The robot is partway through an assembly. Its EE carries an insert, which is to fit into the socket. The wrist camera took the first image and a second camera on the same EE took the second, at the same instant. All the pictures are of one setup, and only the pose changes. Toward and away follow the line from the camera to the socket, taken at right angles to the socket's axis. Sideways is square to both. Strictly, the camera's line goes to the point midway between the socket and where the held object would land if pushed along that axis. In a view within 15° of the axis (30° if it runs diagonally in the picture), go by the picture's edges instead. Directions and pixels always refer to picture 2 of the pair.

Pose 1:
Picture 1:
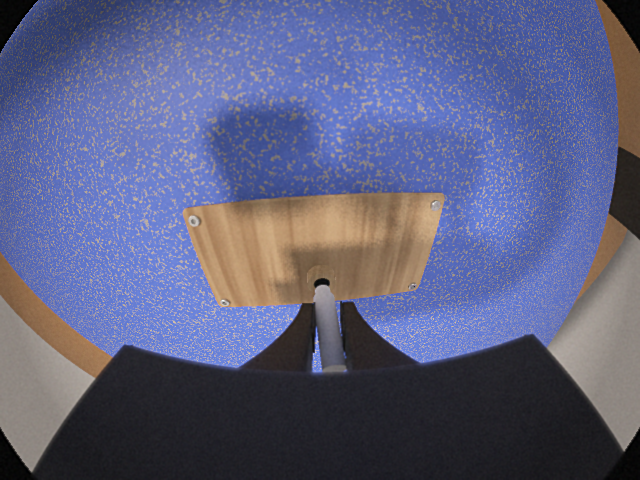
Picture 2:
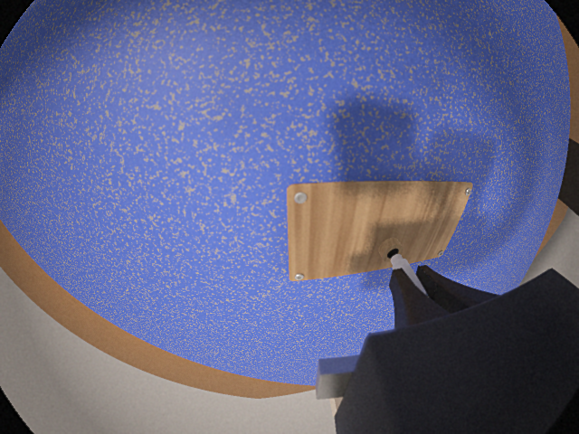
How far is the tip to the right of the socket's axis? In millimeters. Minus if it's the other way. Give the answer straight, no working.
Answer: 0
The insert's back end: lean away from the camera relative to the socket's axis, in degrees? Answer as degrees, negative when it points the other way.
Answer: 0
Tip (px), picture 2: (395, 258)
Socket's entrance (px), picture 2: (393, 253)

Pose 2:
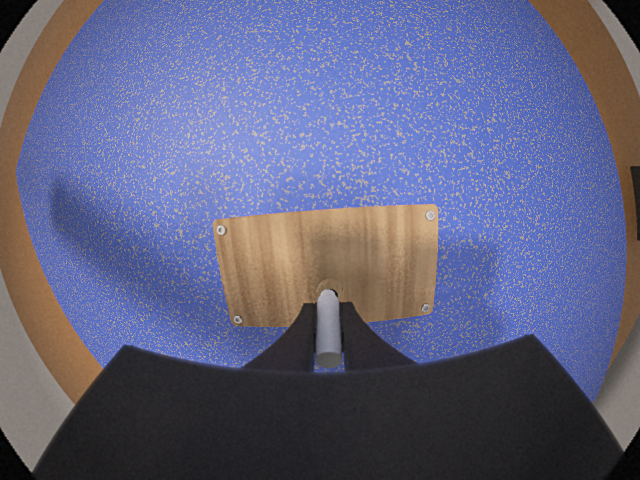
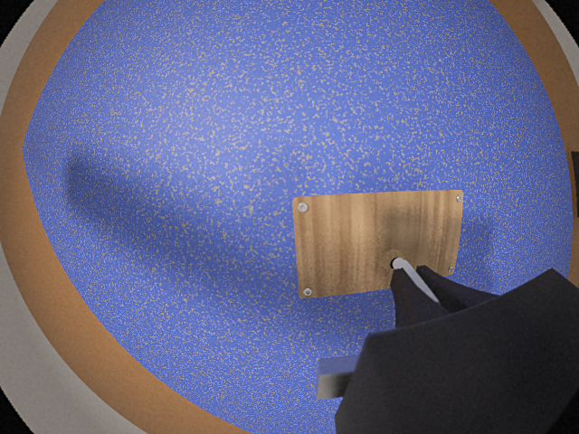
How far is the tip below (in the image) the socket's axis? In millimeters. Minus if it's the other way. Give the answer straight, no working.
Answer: -1
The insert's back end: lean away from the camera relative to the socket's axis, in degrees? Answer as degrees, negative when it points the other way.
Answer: +6
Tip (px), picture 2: (397, 262)
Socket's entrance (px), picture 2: (395, 263)

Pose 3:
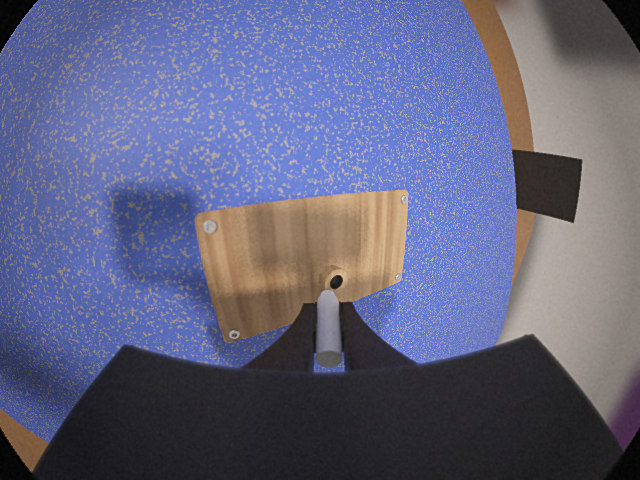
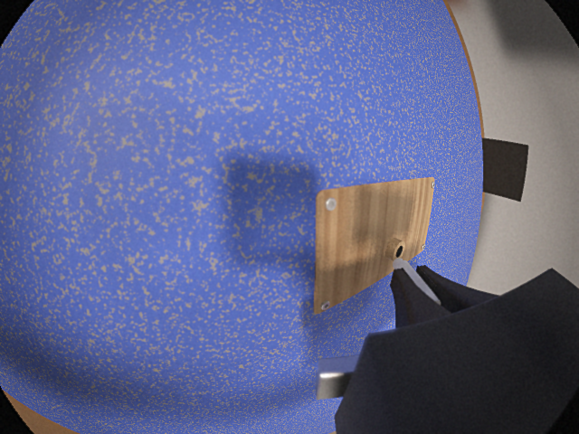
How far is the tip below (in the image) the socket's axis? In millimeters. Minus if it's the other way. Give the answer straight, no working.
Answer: +6
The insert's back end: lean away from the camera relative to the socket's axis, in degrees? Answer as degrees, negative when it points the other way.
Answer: -27
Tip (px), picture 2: (397, 262)
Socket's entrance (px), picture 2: (399, 251)

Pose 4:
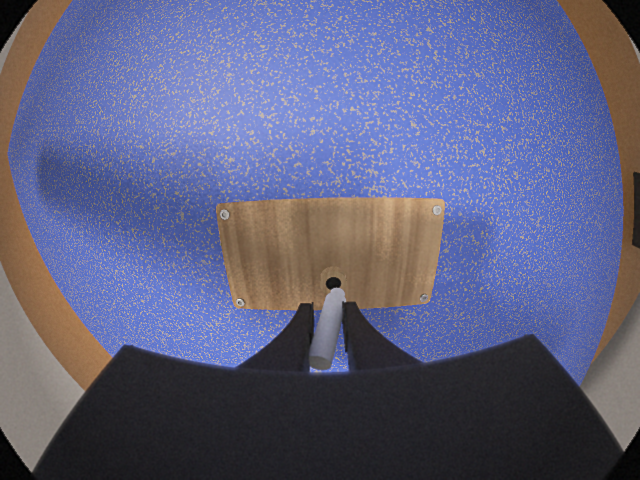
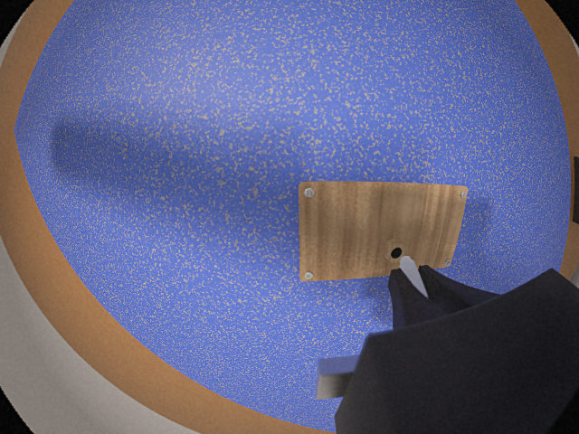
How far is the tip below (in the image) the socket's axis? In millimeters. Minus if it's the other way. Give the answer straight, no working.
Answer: -1
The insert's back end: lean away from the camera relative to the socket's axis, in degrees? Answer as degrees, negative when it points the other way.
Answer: -4
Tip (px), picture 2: (405, 260)
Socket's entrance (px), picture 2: (396, 253)
